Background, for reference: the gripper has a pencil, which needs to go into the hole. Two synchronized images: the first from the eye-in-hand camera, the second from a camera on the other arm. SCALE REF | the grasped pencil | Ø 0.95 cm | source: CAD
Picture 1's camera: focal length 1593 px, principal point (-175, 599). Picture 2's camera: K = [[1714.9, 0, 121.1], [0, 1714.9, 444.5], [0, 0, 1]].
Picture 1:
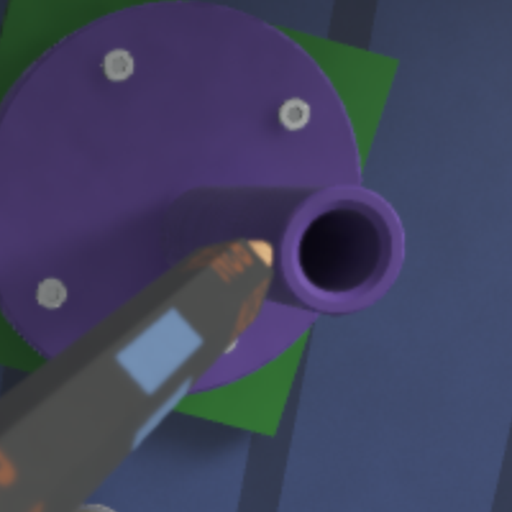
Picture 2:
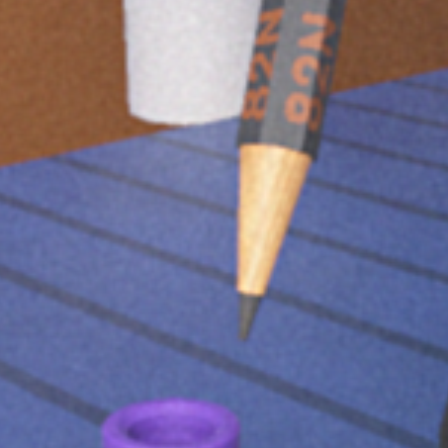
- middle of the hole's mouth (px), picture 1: (342, 251)
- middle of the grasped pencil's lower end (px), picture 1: (267, 246)
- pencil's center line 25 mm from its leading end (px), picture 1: (221, 288)
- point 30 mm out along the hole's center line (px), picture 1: (436, 263)
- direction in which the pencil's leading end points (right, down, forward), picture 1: [0.42, -0.36, 0.83]
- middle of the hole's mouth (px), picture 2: (171, 423)
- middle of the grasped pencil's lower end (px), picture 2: (242, 339)
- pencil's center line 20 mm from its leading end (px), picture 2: (273, 165)
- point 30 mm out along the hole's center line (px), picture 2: (163, 157)
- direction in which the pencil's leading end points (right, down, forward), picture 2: [-0.18, 0.98, 0.01]
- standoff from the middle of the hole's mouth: 6.9 mm
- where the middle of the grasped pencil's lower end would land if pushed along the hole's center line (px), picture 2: (242, 396)
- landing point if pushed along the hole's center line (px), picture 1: (251, 244)
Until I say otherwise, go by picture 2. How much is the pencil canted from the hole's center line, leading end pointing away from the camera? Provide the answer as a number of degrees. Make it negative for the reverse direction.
-24
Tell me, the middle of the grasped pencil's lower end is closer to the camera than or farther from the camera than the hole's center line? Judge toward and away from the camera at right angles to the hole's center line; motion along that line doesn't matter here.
farther
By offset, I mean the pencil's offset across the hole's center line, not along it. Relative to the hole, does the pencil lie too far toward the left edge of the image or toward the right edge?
It lies too far toward the right edge.
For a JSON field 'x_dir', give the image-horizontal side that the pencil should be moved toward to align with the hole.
left
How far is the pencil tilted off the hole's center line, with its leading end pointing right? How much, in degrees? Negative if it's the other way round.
-11
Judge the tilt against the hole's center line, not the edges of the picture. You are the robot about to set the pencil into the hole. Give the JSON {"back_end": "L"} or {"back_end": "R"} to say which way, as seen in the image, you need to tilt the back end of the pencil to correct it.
{"back_end": "L"}
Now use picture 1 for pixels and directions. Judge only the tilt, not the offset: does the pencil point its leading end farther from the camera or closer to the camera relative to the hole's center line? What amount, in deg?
24 degrees farther
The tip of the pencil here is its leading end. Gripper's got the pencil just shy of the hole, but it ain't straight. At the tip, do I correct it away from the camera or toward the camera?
Toward
